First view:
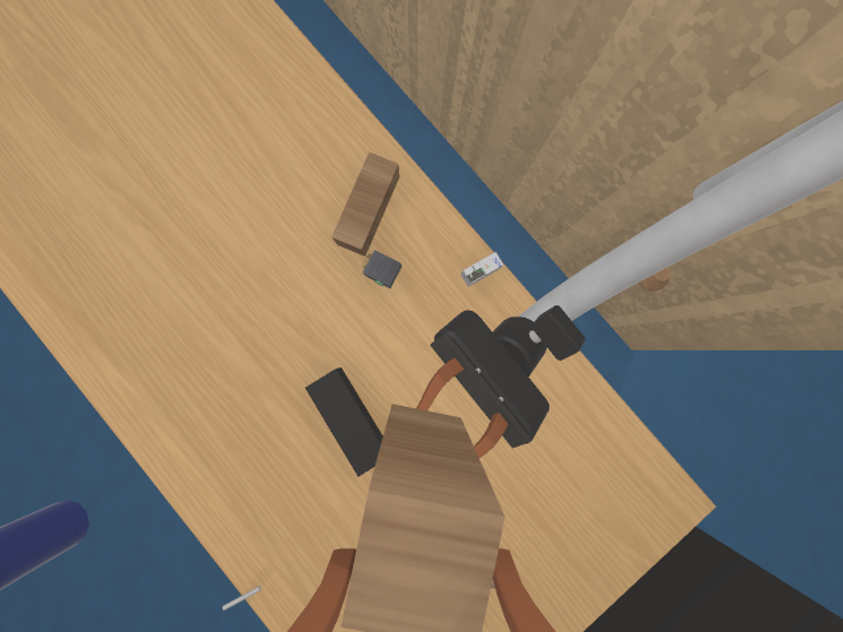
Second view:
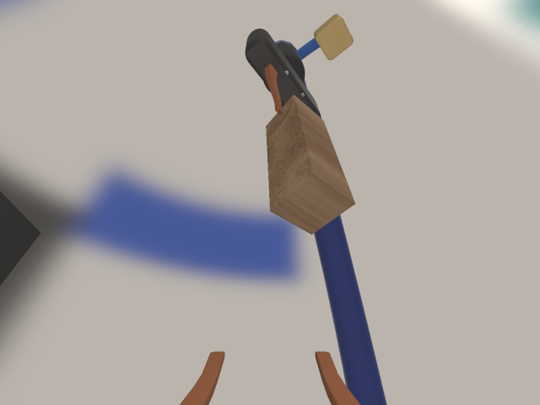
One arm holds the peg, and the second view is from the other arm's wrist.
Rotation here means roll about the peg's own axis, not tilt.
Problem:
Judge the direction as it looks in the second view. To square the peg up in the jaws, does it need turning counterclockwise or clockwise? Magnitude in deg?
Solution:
clockwise, 11°
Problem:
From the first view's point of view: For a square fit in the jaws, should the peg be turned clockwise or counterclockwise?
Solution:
counterclockwise
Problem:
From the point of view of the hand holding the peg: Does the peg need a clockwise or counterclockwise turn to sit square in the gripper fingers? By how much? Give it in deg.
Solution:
counterclockwise, 11°
